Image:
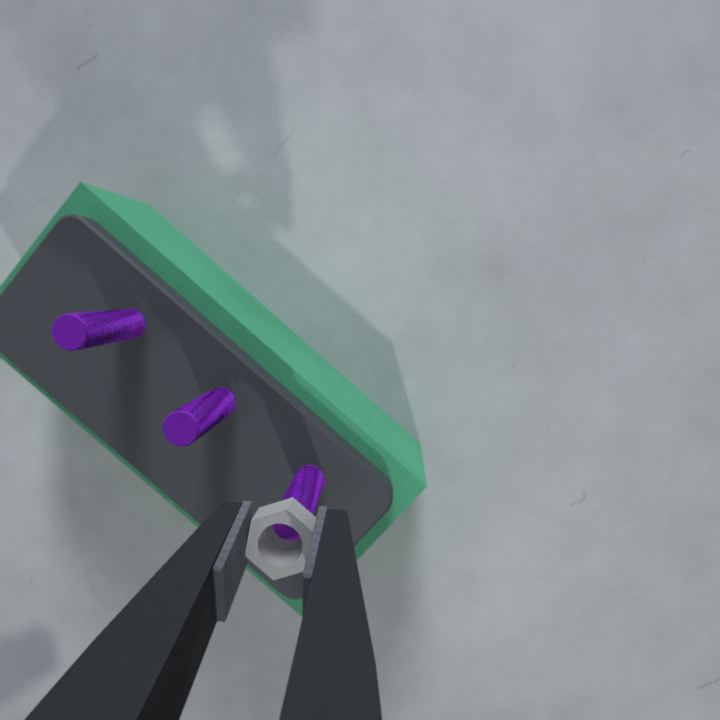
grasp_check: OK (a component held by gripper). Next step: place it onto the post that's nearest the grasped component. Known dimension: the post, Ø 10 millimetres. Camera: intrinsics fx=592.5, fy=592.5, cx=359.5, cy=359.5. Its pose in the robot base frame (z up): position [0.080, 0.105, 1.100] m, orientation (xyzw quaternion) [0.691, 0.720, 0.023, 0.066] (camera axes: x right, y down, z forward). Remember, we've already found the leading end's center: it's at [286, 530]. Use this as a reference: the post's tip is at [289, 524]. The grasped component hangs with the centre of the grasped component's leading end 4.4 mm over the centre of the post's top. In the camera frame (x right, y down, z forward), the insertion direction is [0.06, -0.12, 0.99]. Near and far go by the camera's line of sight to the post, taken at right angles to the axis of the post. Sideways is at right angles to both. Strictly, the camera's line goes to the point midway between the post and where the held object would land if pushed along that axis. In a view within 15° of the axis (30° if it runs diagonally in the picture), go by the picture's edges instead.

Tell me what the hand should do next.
It's lined up and straight, so push it straight on.
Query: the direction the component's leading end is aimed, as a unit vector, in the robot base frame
[0.00, 0.00, -1.00]
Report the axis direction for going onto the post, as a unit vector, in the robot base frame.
[0.00, 0.00, -1.00]
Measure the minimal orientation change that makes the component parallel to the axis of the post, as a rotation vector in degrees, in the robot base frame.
[0, 0, 0]
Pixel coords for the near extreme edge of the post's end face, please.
[296, 508]
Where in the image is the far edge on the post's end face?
[282, 539]
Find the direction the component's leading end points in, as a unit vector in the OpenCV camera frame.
[0.06, -0.12, 0.99]
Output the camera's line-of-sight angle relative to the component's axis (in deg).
25 deg
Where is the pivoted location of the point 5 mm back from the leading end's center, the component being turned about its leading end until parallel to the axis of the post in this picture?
[282, 539]
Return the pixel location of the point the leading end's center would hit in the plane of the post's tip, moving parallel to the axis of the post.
[289, 524]
